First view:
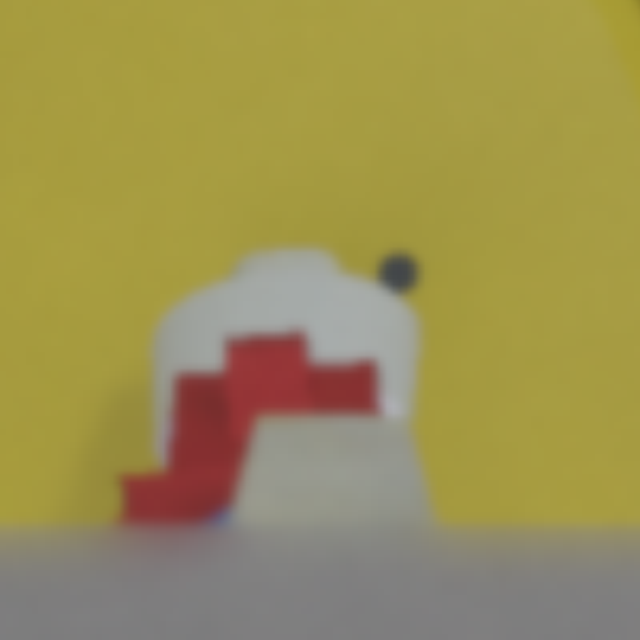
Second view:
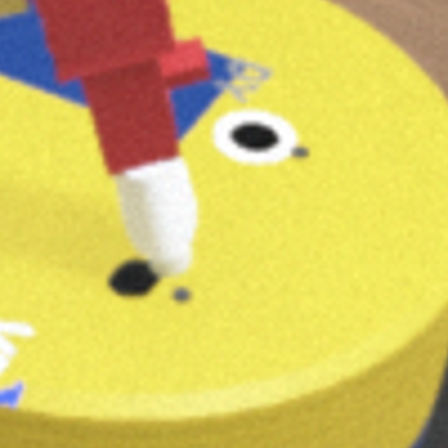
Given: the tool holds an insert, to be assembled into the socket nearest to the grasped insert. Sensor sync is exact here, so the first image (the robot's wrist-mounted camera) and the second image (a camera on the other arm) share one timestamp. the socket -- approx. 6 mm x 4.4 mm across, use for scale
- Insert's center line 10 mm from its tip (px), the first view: [285, 365]
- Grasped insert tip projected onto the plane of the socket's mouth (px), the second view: [168, 262]
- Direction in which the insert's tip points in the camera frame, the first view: [0.00, -0.32, 0.95]
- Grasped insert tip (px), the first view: [287, 288]
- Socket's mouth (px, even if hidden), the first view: [343, 362]
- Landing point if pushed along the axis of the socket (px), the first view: [292, 287]
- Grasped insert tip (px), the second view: [169, 253]
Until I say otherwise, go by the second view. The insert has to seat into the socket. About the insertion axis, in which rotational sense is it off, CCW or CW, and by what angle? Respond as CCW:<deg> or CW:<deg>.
CCW:35
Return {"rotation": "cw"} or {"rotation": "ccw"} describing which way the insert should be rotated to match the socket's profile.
{"rotation": "cw"}
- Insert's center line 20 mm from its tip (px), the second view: [135, 121]
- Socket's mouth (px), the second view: [135, 278]
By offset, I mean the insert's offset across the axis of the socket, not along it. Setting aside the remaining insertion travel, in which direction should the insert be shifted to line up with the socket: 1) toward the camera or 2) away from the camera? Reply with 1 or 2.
1
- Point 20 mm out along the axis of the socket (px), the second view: [157, 106]
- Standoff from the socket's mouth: 1.0 mm
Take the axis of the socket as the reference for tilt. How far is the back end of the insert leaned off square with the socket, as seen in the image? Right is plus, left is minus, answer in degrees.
-14°
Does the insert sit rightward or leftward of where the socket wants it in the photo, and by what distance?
Rightward, 3.1 mm
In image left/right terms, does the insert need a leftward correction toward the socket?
Yes
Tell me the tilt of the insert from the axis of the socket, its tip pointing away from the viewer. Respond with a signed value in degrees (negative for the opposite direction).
16
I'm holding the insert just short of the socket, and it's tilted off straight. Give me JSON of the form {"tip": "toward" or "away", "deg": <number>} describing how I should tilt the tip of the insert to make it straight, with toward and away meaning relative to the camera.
{"tip": "toward", "deg": 16}
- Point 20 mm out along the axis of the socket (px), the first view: [239, 400]
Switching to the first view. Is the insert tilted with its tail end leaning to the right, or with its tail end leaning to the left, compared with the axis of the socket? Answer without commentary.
Right
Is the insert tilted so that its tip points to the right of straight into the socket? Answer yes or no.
no
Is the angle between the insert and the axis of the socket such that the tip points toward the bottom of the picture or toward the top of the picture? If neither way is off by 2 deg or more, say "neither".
Up
